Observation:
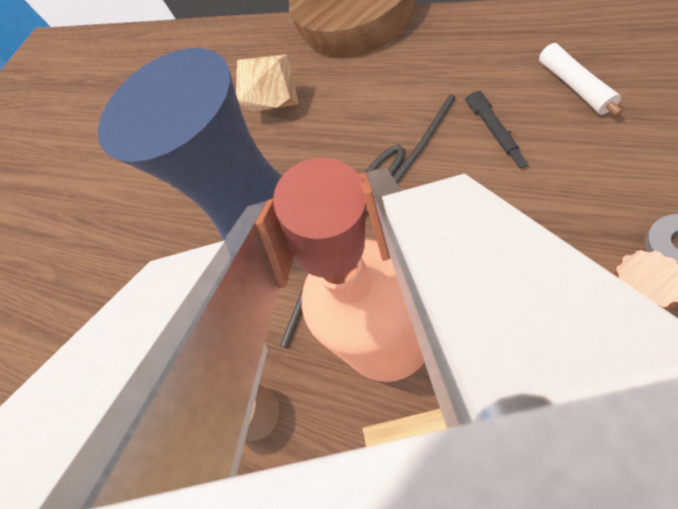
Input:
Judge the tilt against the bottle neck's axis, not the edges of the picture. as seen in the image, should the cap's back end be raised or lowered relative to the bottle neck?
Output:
it should be raised.

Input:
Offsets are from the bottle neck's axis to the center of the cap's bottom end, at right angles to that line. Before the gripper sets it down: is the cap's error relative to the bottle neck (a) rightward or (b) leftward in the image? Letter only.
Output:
a

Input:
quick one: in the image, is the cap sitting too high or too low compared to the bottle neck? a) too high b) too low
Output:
b

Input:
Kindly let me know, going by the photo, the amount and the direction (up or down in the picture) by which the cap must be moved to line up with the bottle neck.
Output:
Up, 3.0 mm

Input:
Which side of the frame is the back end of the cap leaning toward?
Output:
Right

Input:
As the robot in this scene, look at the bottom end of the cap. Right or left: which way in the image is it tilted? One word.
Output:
left

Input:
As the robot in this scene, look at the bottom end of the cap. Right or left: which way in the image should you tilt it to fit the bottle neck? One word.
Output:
right
